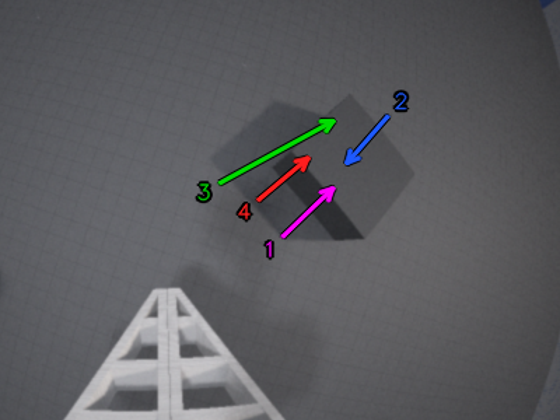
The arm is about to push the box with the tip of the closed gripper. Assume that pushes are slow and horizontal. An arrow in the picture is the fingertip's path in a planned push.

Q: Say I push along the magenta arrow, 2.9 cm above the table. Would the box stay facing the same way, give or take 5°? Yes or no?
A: Yes
